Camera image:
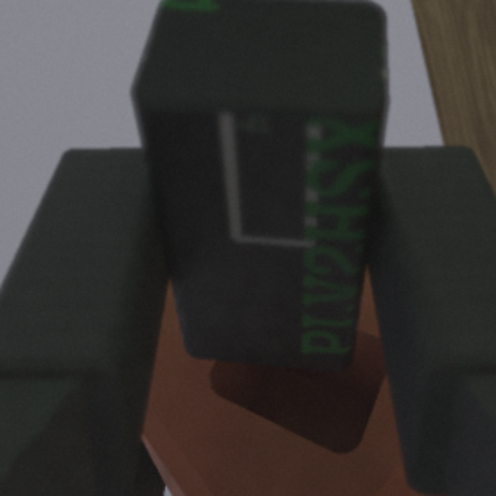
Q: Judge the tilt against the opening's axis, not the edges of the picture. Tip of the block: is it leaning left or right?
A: Left.

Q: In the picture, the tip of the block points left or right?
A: left

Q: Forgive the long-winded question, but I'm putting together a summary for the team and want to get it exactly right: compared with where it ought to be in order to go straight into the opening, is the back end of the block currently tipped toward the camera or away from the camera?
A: Toward

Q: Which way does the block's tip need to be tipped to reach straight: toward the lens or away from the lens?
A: Toward the lens, by 2.9°.

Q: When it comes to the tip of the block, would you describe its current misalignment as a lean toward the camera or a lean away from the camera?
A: Away

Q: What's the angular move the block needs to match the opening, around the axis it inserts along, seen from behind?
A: 21.0 degrees clockwise

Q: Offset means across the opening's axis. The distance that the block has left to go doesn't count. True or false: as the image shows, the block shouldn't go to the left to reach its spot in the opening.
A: True

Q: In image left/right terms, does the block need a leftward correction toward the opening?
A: No

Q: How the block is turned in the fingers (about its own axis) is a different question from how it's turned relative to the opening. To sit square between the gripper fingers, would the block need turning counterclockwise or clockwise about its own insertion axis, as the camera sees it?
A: Counterclockwise

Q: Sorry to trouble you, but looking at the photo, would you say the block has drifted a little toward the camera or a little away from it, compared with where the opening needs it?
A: away

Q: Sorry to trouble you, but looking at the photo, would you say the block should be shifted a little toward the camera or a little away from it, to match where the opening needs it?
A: toward
